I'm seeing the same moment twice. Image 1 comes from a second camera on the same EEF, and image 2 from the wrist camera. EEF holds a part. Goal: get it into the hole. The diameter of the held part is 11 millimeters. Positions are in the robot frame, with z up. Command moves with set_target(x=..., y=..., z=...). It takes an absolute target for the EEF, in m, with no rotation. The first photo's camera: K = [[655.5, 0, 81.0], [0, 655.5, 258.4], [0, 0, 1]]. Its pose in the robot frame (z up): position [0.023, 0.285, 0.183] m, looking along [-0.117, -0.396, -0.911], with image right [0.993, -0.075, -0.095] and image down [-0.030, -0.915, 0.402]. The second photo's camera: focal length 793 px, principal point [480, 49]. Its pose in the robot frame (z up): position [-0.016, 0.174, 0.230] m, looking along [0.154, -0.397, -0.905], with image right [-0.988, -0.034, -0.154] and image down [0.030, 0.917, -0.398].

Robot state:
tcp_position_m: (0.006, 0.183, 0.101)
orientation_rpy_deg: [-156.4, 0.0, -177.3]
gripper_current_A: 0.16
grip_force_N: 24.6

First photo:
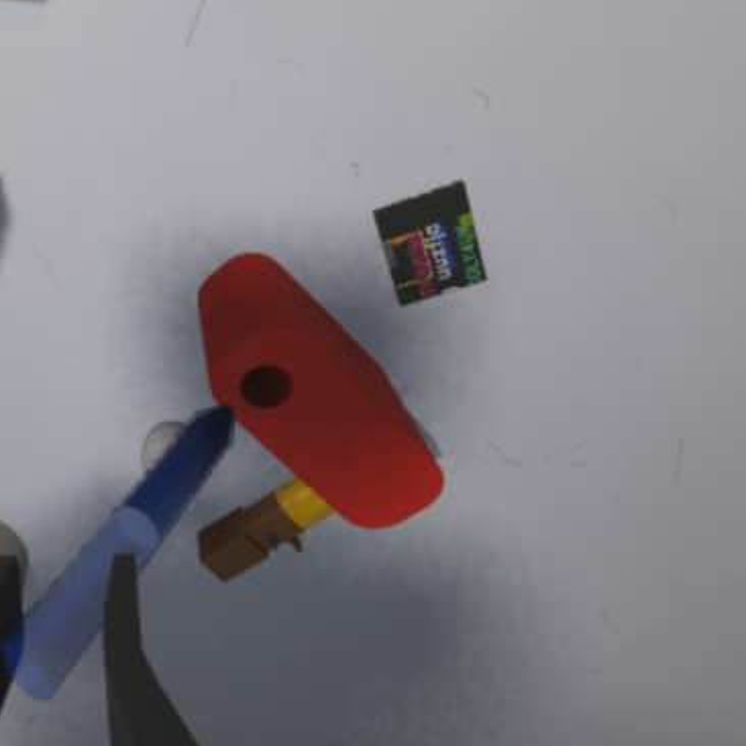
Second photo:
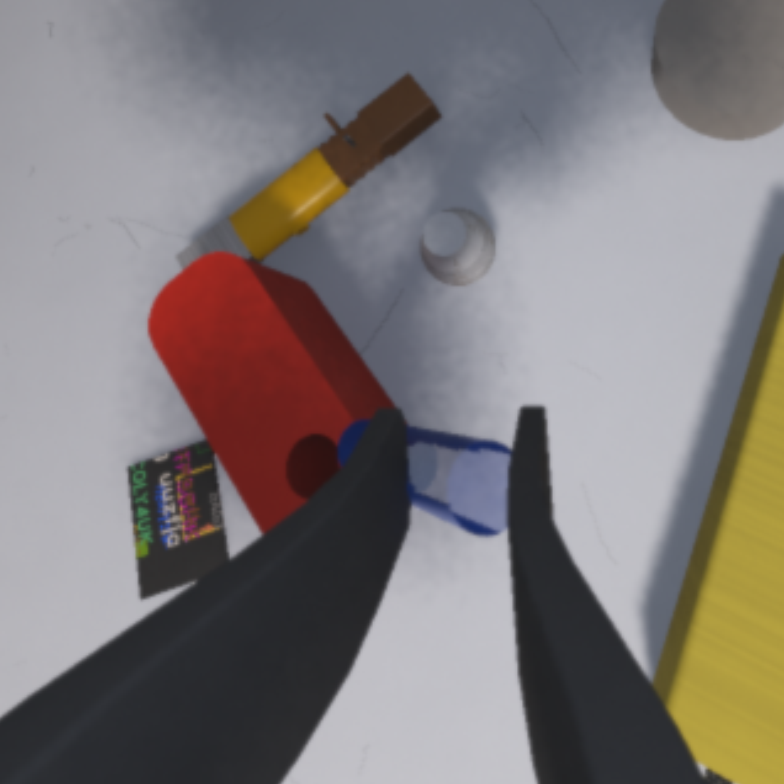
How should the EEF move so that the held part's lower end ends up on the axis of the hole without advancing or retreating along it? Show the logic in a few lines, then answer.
Now at (0.006, 0.183, 0.101)
Move by (0.009, 0.005, 0.000)
x: 0.006 + 0.009 = 0.015
y: 0.183 + 0.005 = 0.188
z: 0.101 + 0.000 = 0.101
Answer: set_target(x=0.015, y=0.188, z=0.101)

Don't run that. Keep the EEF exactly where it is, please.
set_target(x=0.006, y=0.183, z=0.101)
